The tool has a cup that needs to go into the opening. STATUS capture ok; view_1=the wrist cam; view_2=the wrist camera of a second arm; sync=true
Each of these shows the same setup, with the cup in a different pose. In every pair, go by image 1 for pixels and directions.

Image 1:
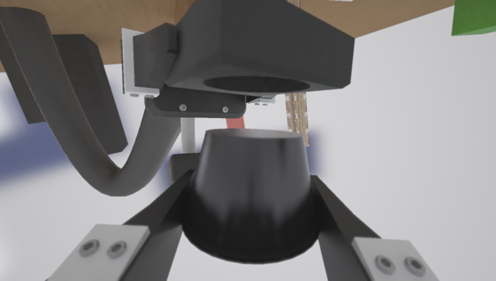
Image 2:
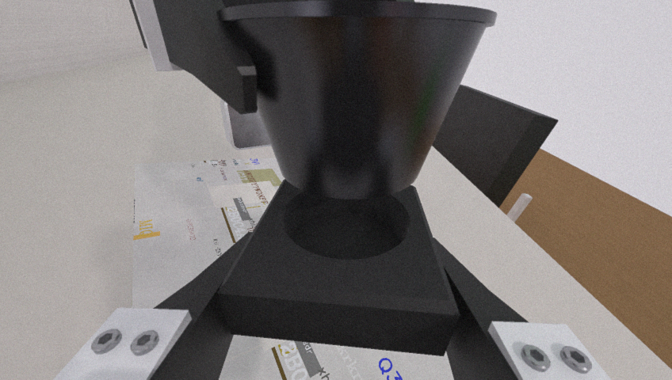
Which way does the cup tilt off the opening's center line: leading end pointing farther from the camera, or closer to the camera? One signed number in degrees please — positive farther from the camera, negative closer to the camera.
0
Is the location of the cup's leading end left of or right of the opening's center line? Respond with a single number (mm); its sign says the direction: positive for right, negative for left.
0.0
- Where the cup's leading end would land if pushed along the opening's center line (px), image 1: (256, 86)

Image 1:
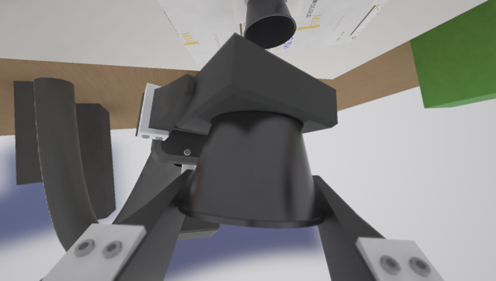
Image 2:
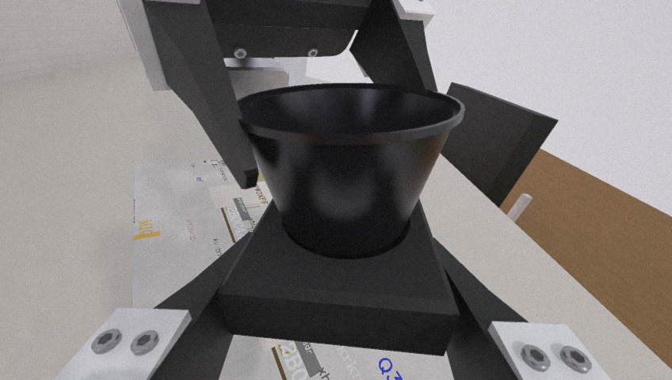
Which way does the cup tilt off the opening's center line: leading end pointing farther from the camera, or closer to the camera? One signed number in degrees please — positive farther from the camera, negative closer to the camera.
0
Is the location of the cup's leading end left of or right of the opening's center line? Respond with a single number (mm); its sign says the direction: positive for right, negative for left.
-0.2
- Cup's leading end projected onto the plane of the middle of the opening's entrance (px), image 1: (256, 126)
